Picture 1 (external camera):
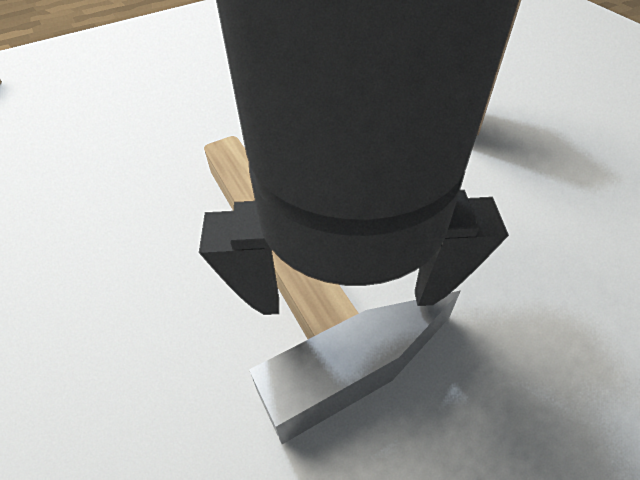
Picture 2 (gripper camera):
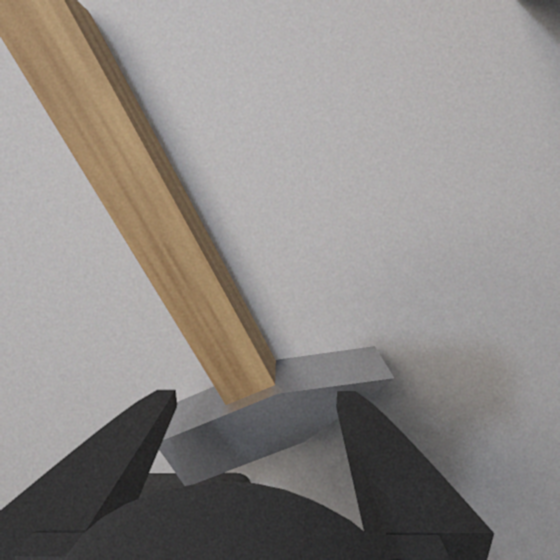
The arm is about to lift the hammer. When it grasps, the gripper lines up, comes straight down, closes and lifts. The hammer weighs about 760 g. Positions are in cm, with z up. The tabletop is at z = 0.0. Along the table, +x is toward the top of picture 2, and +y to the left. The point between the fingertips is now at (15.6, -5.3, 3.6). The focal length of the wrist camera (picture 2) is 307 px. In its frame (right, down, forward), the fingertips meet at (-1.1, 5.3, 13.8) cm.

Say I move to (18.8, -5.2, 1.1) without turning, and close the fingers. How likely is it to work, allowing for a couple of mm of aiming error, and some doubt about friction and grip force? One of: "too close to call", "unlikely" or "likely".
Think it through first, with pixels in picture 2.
Open fingertips: (185, 309) and (329, 310)
Their height above the table: 1.1 cm
Way in: a finger hits the hammer at (177, 326).
Answer: unlikely

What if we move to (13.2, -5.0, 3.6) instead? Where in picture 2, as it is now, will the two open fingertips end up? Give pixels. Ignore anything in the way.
(175, 440) and (328, 441)

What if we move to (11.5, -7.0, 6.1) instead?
(208, 521) and (383, 522)

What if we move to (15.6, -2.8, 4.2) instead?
(114, 406) and (281, 407)

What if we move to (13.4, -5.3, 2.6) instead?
(187, 422) and (331, 423)
